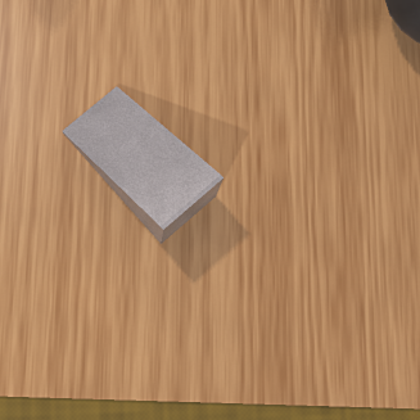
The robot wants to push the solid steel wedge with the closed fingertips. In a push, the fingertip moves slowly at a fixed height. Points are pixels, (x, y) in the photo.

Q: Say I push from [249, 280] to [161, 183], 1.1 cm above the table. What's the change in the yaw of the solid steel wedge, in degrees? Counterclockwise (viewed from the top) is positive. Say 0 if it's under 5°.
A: 0
